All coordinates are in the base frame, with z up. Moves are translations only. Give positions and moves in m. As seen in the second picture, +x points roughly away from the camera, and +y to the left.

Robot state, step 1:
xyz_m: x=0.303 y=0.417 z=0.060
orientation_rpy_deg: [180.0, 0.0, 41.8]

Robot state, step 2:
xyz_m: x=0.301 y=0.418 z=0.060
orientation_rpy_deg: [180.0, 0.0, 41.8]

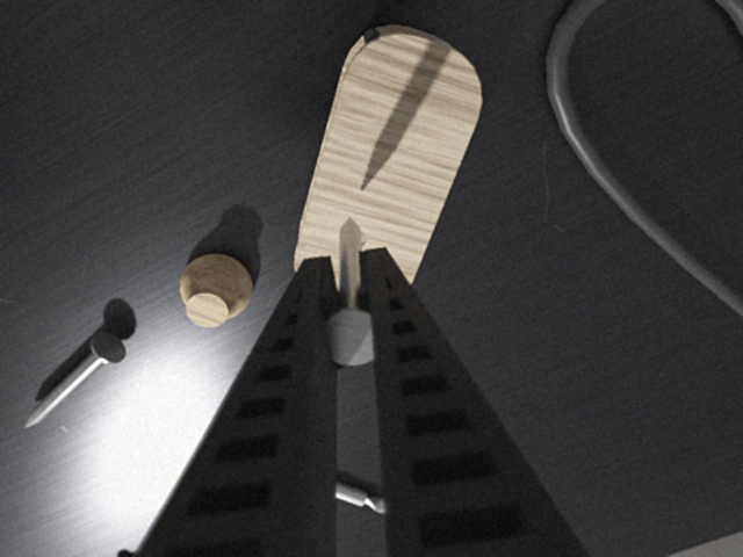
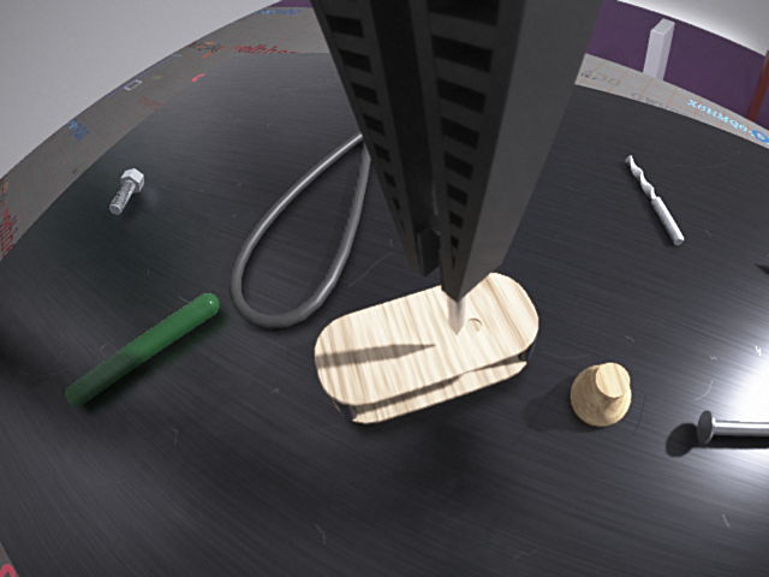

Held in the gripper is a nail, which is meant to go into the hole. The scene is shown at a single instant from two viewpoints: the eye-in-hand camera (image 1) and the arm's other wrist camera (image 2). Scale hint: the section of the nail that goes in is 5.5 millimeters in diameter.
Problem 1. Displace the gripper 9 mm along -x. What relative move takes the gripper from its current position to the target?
x=-0.009 y=0.000 z=0.000
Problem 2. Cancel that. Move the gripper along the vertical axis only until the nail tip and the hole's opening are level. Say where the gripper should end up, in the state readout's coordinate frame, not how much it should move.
x=0.301 y=0.418 z=0.055
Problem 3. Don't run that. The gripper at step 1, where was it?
x=0.303 y=0.417 z=0.060
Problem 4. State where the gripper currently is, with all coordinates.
x=0.301 y=0.418 z=0.060
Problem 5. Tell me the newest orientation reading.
[180.0, 0.0, 41.8]
